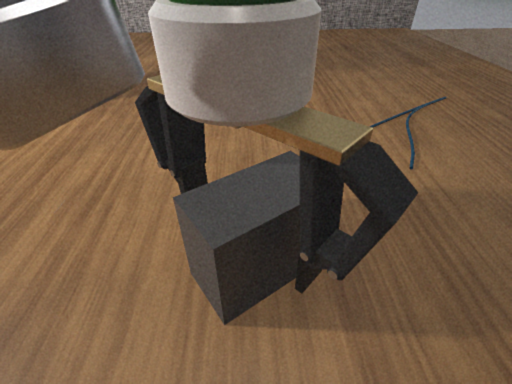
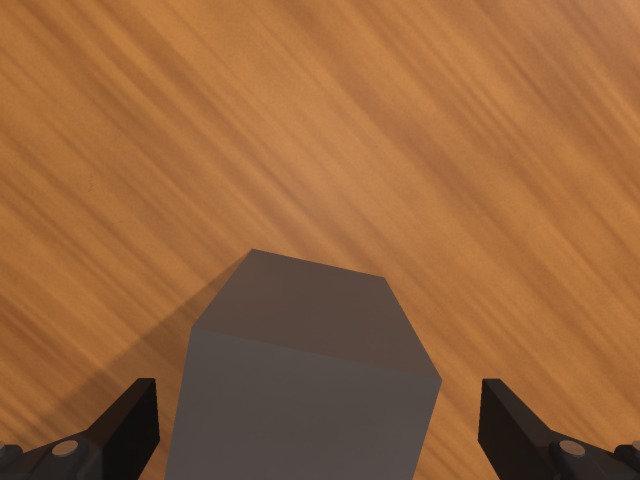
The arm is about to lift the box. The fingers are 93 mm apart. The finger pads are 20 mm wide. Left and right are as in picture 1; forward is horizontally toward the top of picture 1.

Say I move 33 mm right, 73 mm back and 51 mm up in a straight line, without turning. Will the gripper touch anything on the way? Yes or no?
Yes
